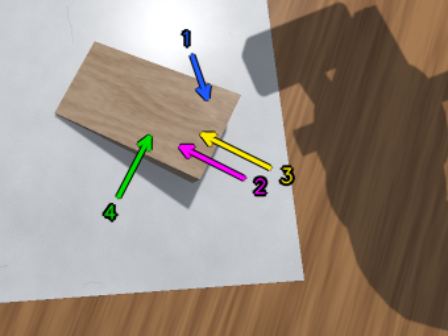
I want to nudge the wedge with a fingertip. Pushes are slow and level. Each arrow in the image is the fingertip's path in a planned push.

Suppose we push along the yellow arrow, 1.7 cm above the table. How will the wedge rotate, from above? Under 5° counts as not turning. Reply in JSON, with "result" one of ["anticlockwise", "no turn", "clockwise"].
{"result": "no turn"}
